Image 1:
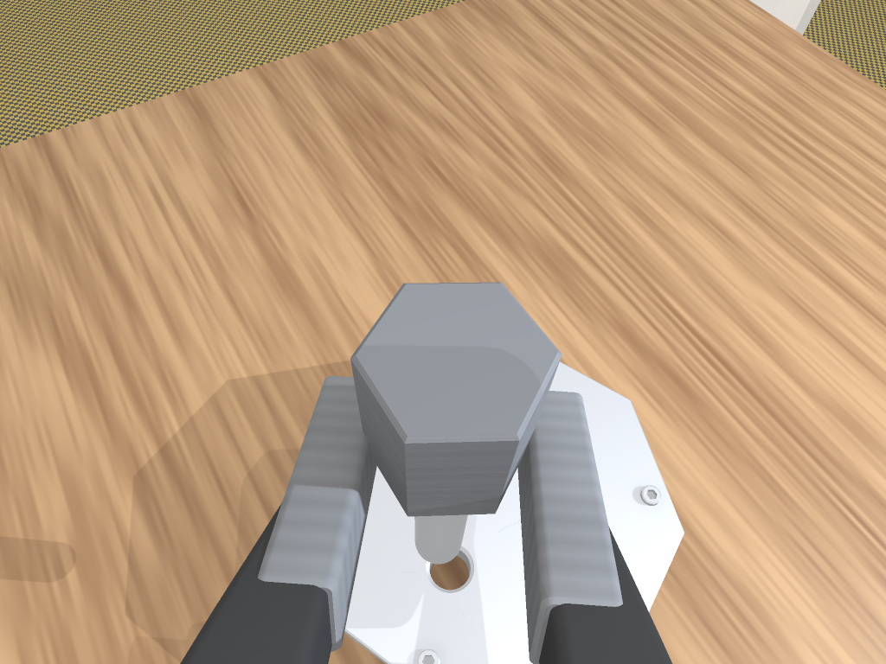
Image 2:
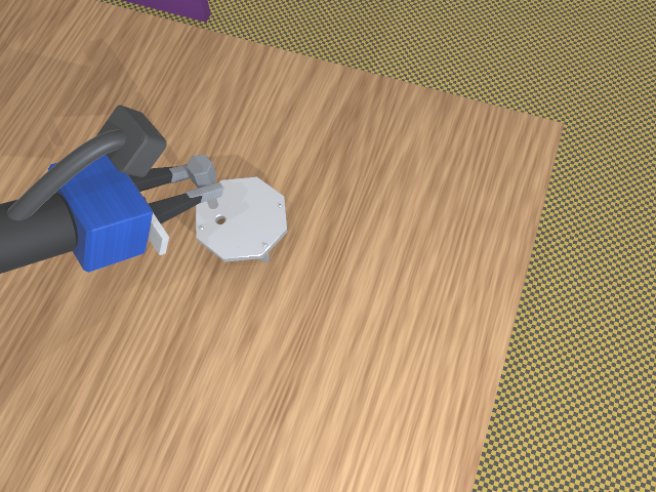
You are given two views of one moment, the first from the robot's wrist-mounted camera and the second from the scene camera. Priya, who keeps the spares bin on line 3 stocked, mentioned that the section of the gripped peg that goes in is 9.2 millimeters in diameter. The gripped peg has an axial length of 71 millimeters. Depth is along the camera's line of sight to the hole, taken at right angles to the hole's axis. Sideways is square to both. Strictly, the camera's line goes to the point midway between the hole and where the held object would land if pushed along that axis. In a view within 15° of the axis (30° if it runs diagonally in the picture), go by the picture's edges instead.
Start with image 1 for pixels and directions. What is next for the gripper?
Shift the gripped peg 3.0 mm right and 0.7 mm toward the top of the picture. Then push it straight in.
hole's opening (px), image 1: (450, 567)
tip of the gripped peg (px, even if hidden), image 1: (438, 540)
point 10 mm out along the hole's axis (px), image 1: (451, 556)
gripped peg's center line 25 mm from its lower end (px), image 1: (442, 498)
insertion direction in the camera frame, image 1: [-0.02, 0.55, 0.84]
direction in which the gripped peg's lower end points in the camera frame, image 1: [-0.04, 0.54, 0.84]
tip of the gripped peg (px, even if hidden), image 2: (213, 205)
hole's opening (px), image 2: (220, 219)
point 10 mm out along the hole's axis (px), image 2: (218, 214)
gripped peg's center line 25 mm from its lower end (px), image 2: (208, 191)
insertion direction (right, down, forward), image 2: [0.02, 0.44, 0.90]
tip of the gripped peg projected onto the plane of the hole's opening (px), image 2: (218, 217)
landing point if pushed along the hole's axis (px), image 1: (437, 570)
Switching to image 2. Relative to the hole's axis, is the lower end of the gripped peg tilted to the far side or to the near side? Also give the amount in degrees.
0.9 degrees to the far side
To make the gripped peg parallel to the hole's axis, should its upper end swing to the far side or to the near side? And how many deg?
0.9 degrees to the far side
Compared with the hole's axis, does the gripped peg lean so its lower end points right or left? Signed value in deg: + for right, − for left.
0.0
